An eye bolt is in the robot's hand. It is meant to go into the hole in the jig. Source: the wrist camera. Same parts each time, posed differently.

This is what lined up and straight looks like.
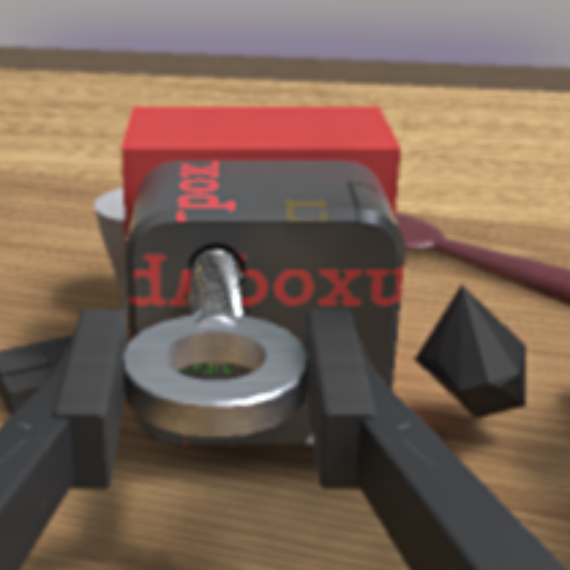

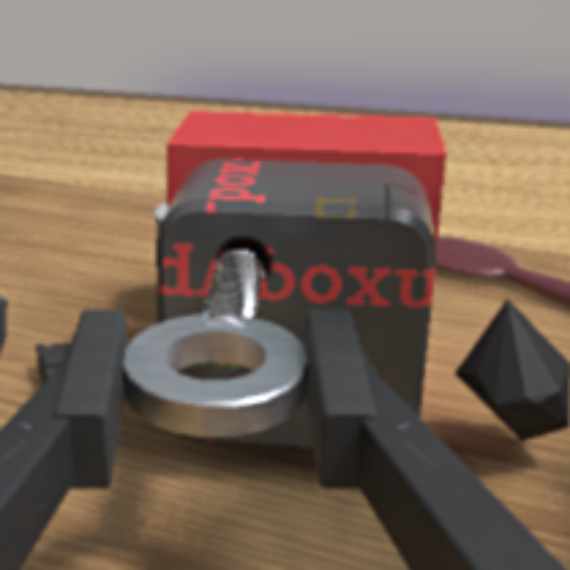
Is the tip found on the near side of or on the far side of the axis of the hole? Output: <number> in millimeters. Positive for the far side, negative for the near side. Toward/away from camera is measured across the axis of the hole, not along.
1.4

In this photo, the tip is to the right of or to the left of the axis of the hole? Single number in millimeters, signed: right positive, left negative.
-0.4
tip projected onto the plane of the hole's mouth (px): (239, 269)
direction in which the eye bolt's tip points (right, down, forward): [0.11, -0.46, 0.88]

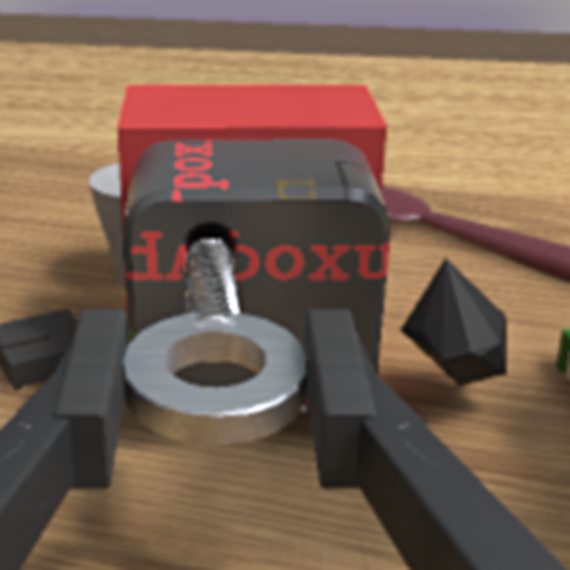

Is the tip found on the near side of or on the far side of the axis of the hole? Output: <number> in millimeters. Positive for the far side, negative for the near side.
-2.1

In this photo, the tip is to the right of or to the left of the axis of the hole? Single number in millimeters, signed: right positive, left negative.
-0.2
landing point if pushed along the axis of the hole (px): (209, 238)
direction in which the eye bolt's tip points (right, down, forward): [-0.03, -0.53, 0.85]

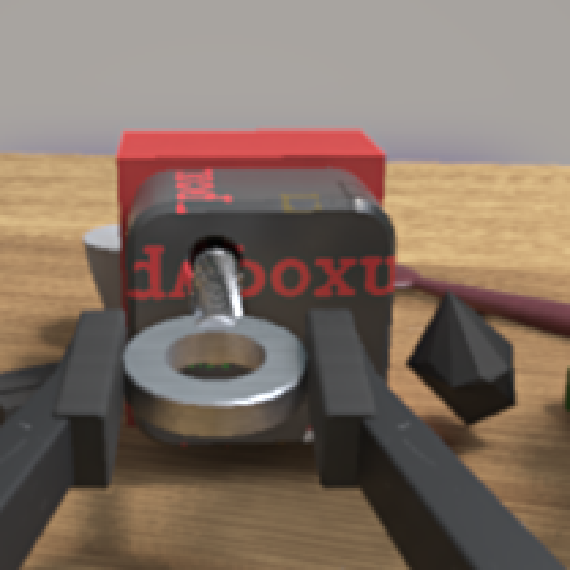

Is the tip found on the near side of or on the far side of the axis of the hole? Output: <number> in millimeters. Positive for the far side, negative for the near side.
0.2

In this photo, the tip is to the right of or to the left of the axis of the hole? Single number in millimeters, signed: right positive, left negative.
0.1
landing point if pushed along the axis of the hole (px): (215, 263)
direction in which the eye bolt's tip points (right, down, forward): [0.00, -0.47, 0.88]

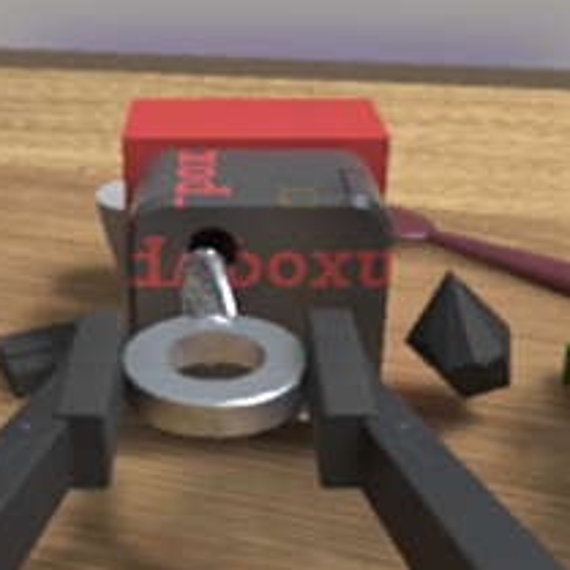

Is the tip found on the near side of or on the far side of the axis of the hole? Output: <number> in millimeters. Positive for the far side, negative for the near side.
-0.6

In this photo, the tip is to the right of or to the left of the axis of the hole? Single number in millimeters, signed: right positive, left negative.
-1.7
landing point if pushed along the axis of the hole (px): (204, 250)
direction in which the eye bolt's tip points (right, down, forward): [-0.06, -0.47, 0.88]

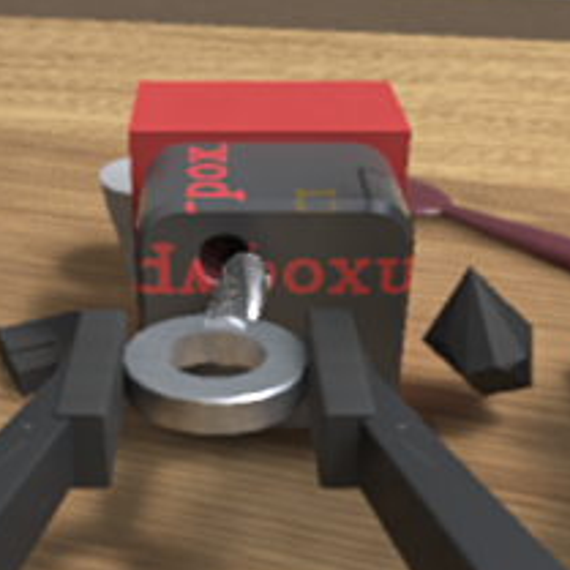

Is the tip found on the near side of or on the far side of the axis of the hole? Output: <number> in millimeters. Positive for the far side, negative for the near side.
3.0

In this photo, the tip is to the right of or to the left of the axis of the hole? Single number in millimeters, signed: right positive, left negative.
4.3
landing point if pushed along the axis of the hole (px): (246, 273)
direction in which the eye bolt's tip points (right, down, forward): [0.15, -0.44, 0.89]

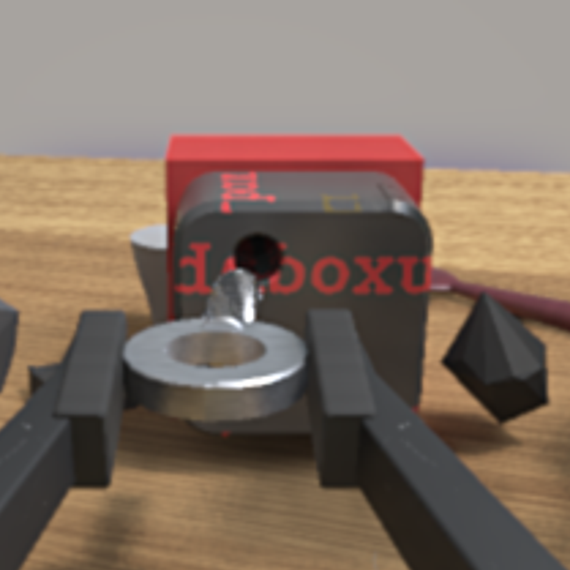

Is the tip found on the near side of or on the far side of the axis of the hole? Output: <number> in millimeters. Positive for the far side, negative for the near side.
1.9

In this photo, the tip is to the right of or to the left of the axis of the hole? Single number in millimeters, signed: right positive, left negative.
-4.9
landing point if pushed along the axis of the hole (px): (235, 269)
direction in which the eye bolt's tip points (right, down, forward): [0.11, -0.34, 0.93]

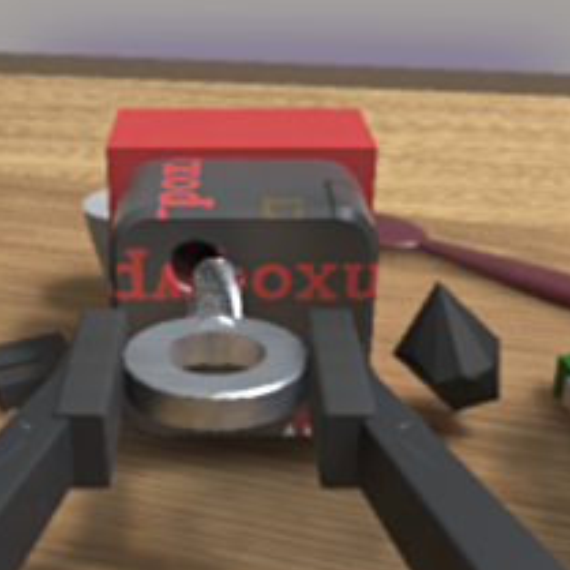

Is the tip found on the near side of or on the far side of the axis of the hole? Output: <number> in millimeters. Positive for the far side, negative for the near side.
0.1

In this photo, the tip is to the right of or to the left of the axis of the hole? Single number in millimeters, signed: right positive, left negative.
4.2
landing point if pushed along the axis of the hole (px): (216, 267)
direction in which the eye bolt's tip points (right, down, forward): [0.00, -0.41, 0.91]
